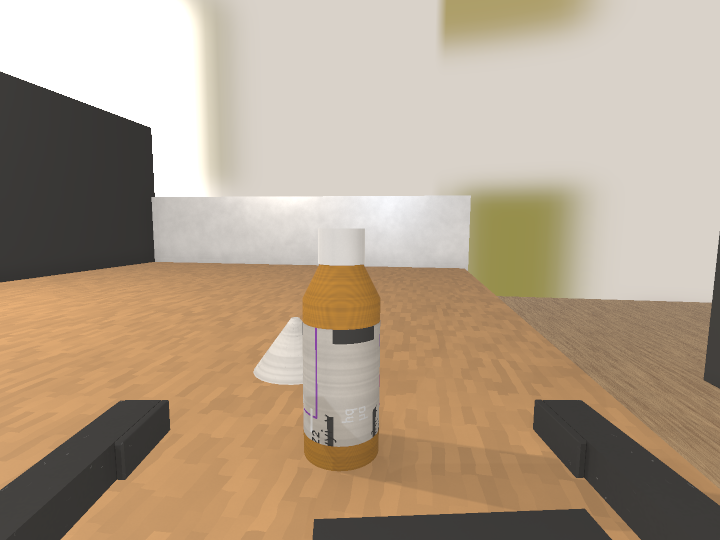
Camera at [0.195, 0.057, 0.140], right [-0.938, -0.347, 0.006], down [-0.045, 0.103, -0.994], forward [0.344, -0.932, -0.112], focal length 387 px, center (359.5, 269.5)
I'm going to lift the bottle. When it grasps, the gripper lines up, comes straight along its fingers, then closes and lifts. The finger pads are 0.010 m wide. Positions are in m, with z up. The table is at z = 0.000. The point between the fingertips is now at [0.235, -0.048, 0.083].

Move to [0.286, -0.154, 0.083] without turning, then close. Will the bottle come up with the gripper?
Yes.

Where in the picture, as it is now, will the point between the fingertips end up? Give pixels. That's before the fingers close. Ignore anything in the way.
[337, 320]
